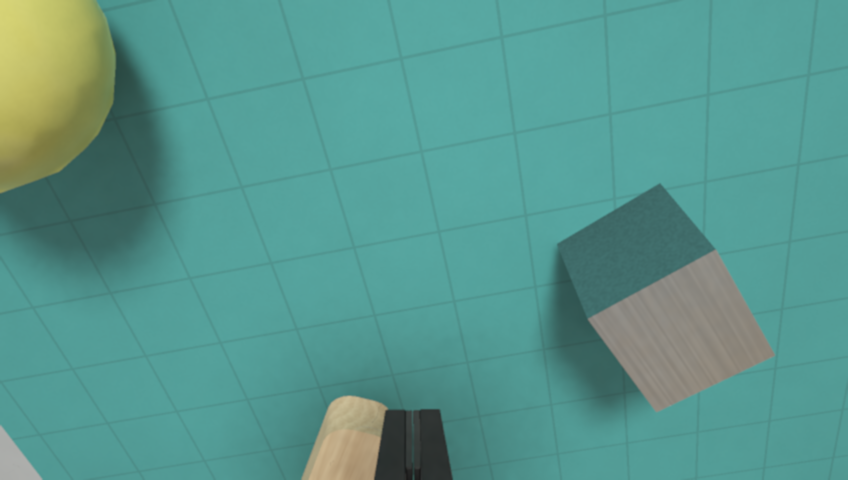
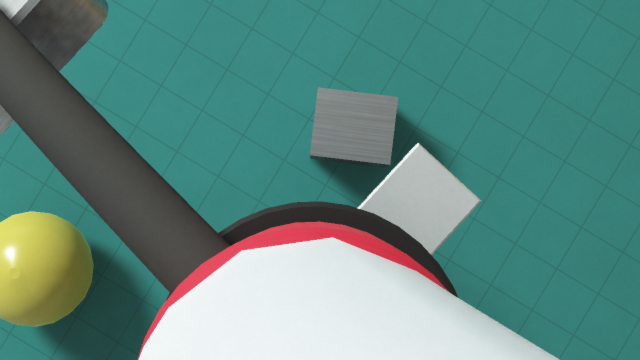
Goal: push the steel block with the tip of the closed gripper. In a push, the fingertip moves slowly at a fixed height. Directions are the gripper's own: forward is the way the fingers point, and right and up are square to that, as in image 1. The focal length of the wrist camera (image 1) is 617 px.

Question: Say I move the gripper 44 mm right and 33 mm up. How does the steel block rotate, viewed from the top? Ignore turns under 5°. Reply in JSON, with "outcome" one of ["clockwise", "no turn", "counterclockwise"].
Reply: {"outcome": "clockwise"}

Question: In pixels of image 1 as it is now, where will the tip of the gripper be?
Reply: [622, 309]

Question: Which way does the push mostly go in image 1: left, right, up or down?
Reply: right

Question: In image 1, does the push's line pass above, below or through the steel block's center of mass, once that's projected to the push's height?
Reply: Above it

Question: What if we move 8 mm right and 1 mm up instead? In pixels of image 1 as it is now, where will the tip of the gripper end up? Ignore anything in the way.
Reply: [447, 420]

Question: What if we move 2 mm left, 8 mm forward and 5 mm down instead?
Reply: [403, 414]
